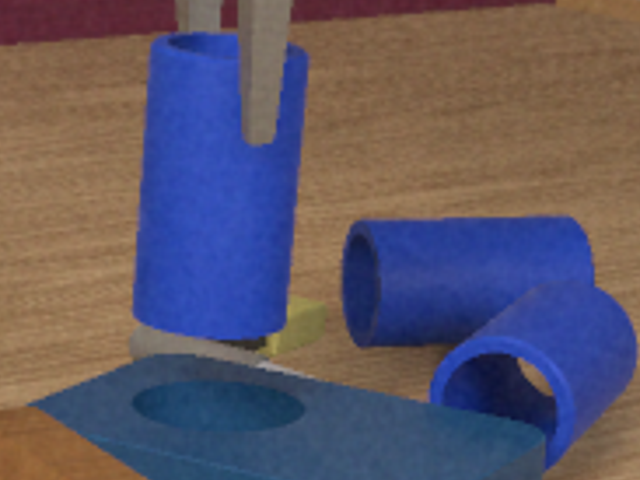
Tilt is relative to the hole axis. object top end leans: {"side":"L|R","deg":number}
{"side":"R","deg":2}

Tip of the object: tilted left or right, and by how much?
Left by 2°

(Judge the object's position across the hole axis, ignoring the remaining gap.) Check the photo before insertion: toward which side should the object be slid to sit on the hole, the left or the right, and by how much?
The right, 2.8 mm

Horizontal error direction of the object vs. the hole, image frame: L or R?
L

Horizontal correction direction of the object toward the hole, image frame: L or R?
R
